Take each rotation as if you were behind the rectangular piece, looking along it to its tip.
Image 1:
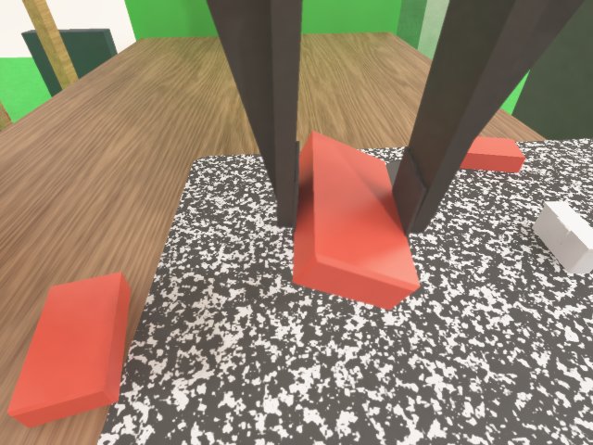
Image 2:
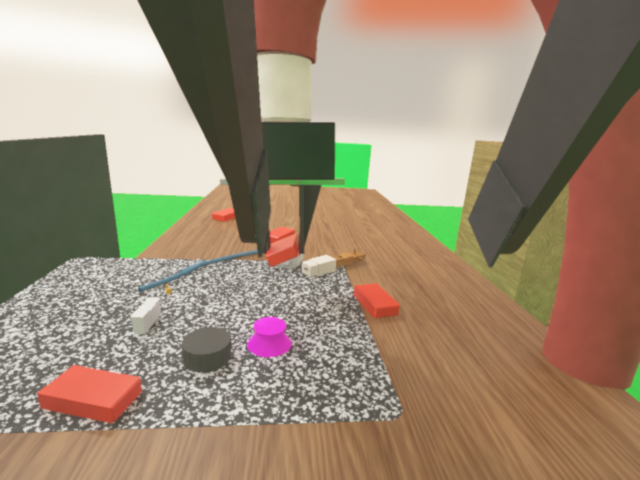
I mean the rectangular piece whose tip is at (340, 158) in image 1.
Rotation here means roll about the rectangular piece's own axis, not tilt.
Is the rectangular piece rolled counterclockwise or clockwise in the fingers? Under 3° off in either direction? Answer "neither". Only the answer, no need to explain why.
Clockwise
